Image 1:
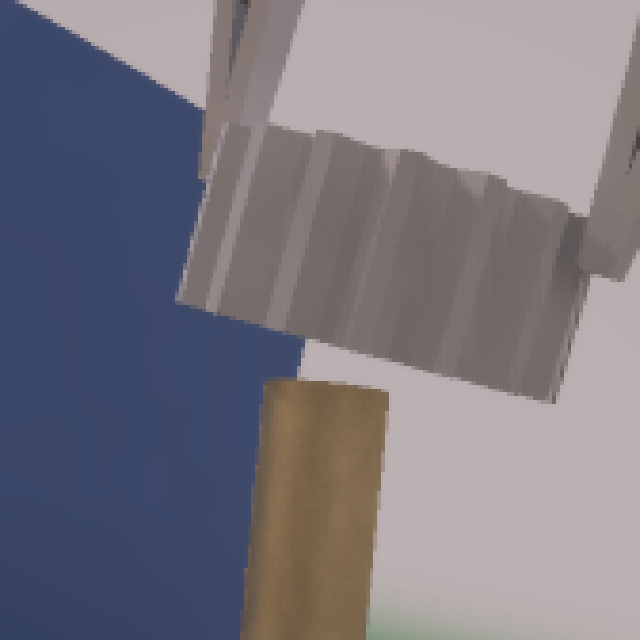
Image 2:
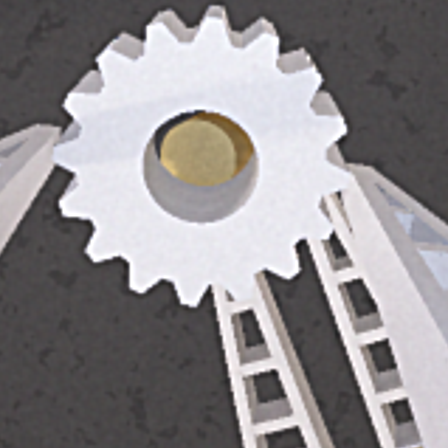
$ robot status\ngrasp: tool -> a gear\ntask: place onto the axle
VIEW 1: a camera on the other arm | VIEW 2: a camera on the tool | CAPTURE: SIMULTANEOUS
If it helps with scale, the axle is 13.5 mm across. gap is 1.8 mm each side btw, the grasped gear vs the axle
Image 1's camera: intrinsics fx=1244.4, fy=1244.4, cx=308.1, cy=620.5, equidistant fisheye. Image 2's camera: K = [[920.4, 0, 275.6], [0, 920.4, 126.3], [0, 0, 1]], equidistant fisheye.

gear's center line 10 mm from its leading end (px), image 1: (389, 262)
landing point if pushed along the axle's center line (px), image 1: (361, 393)
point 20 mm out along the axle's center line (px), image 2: (165, 181)
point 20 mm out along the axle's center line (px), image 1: (344, 207)
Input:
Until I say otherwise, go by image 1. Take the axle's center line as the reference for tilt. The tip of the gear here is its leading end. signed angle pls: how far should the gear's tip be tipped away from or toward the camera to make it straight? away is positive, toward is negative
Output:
-8°
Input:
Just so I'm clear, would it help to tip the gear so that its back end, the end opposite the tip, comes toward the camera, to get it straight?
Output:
No
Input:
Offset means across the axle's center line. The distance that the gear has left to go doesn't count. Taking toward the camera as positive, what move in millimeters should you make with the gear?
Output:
3.6 mm
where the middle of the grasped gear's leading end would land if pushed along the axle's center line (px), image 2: (211, 132)
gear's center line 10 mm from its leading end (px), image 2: (202, 151)
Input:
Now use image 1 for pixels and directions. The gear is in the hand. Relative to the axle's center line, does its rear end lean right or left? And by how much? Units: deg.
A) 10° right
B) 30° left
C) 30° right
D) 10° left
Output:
A
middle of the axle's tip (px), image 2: (197, 158)
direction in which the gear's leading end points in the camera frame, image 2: [-0.05, -0.22, 0.97]
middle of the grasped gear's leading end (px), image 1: (365, 349)
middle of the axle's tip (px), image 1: (326, 387)
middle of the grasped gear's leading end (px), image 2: (204, 136)
